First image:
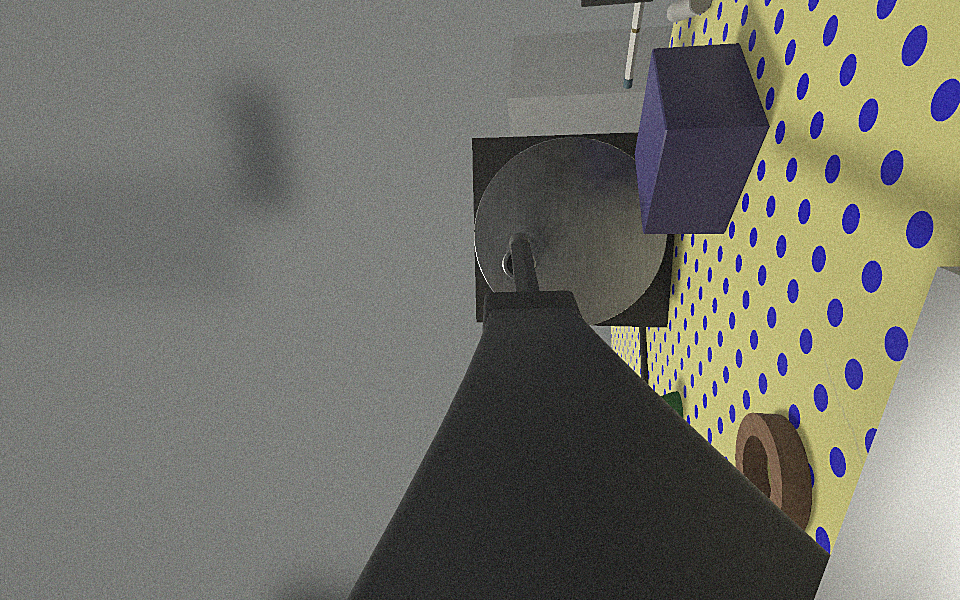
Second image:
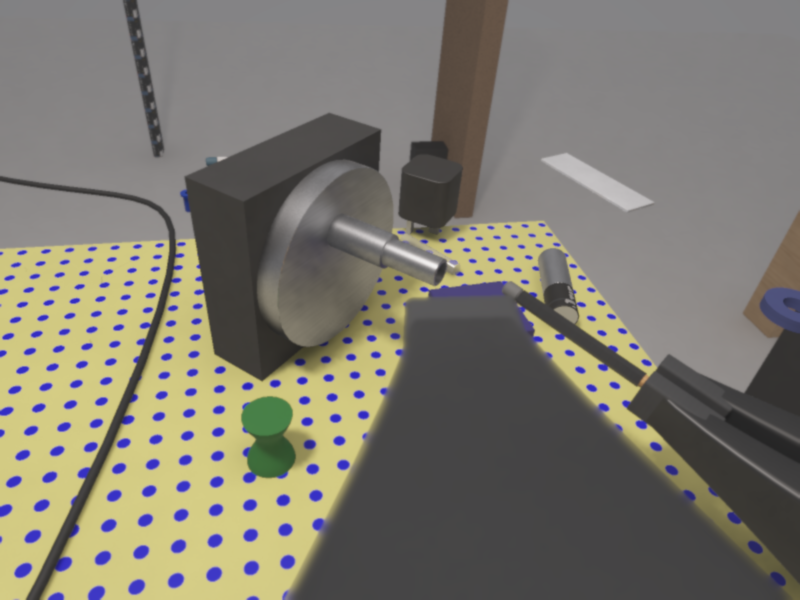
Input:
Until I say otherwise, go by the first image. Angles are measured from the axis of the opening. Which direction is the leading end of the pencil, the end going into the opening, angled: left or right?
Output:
left

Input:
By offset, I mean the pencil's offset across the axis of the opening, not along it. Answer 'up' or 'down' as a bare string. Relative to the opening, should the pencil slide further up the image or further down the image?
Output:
down

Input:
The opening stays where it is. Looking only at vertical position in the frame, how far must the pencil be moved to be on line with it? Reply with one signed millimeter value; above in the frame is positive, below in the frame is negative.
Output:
-14 mm

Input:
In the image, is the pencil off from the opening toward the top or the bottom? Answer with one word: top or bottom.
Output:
top

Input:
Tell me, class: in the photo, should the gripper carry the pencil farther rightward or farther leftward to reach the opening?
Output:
It should carry it farther leftward.

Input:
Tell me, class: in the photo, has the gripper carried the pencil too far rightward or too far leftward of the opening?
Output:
It has carried it too far rightward.

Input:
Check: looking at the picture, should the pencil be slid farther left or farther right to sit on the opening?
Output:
Farther left

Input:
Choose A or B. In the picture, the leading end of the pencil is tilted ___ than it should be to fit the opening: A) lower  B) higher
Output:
B

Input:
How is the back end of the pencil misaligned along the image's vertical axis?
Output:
Tilted down
